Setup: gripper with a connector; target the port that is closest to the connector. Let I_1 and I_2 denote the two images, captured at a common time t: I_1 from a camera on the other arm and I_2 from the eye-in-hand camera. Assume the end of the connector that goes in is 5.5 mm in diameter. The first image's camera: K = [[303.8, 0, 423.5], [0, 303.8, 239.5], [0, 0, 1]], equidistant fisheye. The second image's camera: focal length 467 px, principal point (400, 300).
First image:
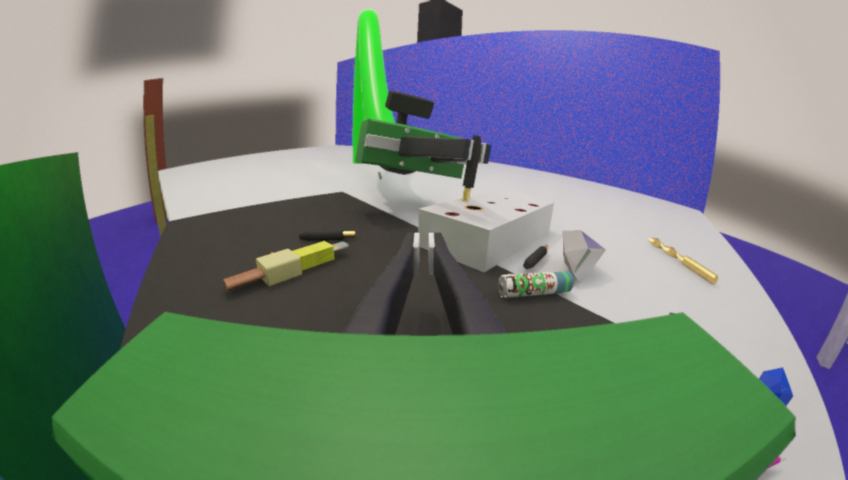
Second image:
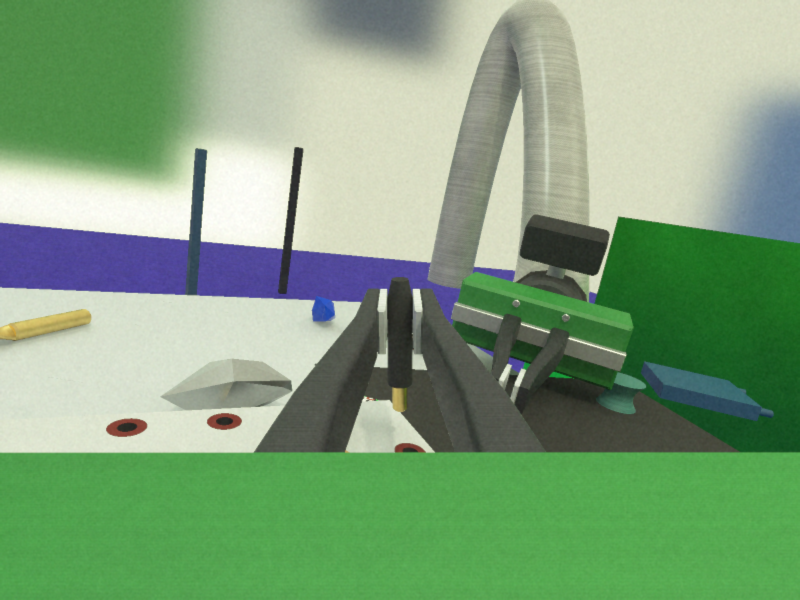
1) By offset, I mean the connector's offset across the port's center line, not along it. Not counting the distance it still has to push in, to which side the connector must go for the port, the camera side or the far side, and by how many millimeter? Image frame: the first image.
To the far side, 4 mm.
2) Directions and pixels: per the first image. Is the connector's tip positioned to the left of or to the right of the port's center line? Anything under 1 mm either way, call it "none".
right
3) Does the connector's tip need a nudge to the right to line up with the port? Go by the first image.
no
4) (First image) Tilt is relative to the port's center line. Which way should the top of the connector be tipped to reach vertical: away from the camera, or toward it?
toward
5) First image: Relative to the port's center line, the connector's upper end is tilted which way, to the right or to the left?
right
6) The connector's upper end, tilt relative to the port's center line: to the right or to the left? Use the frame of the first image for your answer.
right
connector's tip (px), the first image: (465, 201)
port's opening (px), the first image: (452, 214)
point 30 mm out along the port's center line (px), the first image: (455, 175)
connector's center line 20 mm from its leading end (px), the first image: (470, 175)
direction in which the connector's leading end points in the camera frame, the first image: [-0.17, 0.96, 0.23]
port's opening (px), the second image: (410, 451)
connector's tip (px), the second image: (400, 409)
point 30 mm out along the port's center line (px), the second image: (425, 374)
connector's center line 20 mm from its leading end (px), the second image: (400, 360)
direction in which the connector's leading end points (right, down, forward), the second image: [0.00, 0.95, 0.31]
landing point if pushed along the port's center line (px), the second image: (394, 437)
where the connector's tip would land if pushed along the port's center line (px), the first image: (464, 216)
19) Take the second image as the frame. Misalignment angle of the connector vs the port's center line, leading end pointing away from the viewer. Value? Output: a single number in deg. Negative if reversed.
5.9
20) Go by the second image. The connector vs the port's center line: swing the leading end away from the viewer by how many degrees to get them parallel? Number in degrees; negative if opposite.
-5.9
